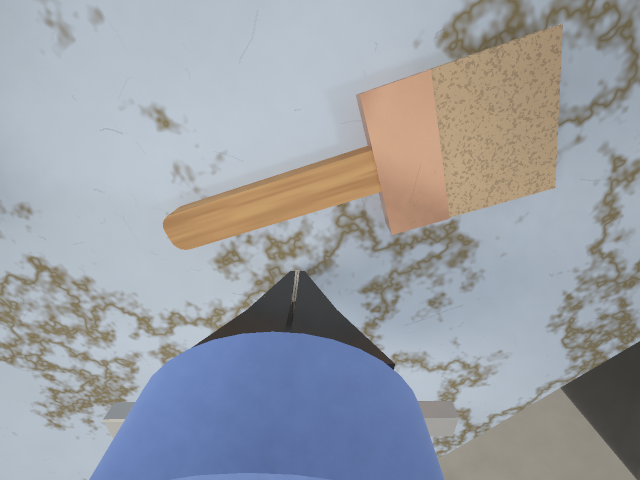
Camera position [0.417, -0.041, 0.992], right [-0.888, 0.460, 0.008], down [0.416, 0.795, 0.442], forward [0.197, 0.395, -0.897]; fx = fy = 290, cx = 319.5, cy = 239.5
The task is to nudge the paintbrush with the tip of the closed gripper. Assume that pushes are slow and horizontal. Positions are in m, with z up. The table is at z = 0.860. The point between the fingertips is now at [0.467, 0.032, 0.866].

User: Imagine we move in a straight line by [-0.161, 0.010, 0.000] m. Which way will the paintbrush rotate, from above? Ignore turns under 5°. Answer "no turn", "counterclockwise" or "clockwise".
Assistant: no turn
